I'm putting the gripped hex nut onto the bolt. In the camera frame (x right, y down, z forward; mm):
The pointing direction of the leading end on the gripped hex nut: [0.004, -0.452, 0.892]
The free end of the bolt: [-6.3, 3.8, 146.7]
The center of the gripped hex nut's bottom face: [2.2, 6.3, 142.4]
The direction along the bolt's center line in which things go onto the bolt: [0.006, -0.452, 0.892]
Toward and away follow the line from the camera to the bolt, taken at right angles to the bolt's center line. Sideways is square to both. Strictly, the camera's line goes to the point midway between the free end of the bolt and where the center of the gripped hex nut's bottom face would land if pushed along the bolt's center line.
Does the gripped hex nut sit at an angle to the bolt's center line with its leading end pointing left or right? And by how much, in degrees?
0°
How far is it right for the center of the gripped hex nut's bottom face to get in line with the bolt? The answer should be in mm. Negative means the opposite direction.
-8
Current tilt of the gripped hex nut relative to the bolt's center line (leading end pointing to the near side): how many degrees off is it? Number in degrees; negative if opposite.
0
